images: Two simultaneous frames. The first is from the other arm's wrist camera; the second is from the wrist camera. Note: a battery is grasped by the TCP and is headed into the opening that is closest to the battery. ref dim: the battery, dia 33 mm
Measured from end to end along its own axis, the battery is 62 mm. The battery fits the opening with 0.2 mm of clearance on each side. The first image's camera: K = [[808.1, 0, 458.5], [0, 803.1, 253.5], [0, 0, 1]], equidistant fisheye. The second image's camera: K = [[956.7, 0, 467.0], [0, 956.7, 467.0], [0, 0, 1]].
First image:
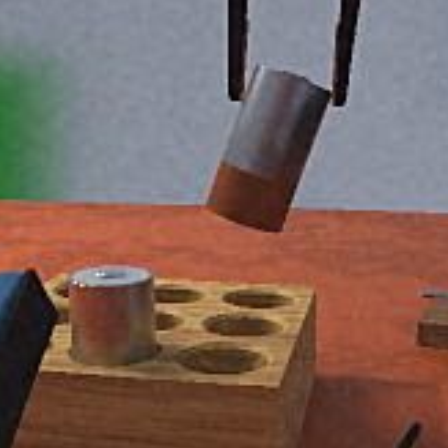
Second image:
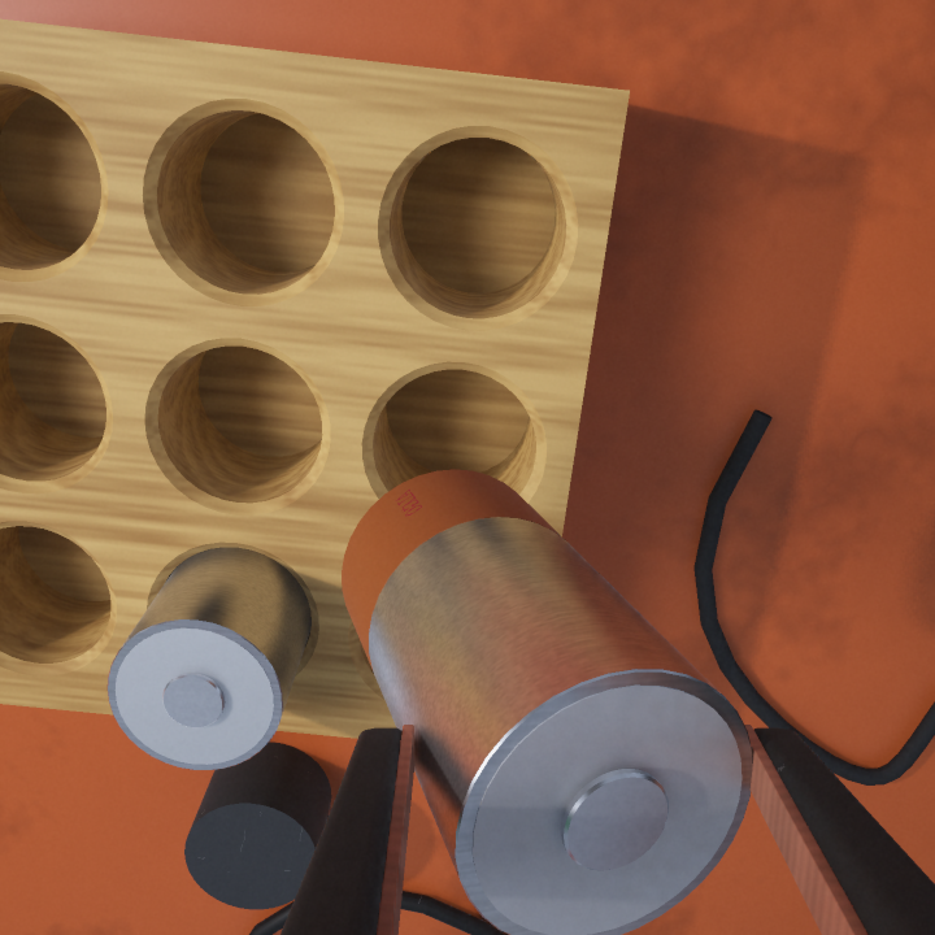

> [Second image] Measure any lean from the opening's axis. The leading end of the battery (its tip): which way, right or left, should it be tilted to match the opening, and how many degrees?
Right, 18°

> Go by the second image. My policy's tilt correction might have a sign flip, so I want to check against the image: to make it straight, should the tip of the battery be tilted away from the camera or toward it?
The tip should be tilted toward the camera.

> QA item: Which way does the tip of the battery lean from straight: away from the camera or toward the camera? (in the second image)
The tip leans 2° away from the camera.

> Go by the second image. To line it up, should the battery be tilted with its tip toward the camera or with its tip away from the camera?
Tilt it 2° with its tip toward the camera.

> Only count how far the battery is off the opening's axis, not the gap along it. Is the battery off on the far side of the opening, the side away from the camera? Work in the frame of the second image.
Yes
